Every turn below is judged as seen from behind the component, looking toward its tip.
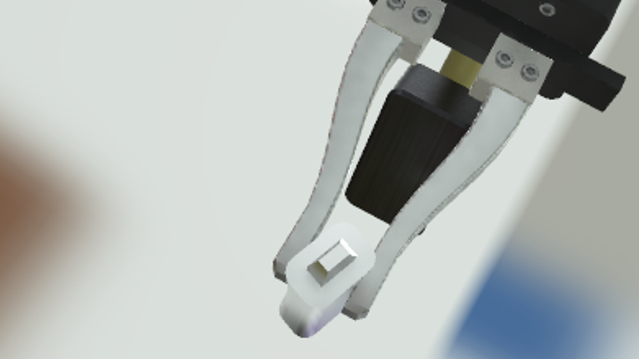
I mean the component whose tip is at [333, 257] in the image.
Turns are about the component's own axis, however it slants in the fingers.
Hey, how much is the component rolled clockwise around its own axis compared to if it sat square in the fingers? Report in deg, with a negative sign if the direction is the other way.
-21

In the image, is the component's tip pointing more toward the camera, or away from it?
Toward
